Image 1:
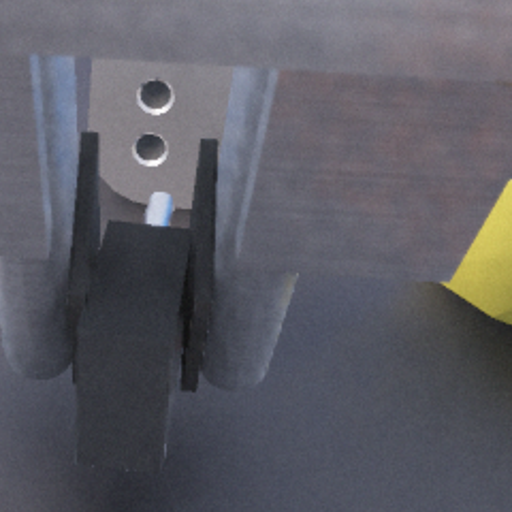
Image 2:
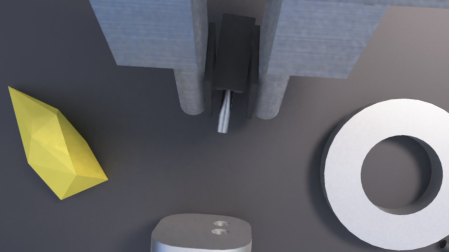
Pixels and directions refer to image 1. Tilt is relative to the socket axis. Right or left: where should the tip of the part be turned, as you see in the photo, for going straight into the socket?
left

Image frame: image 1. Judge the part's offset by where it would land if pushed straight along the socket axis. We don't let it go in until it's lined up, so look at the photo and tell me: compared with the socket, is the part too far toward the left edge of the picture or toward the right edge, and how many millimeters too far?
Toward the right edge, 1.4 mm

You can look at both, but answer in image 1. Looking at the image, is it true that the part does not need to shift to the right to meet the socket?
Yes

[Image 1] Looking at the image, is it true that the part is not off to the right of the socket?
No
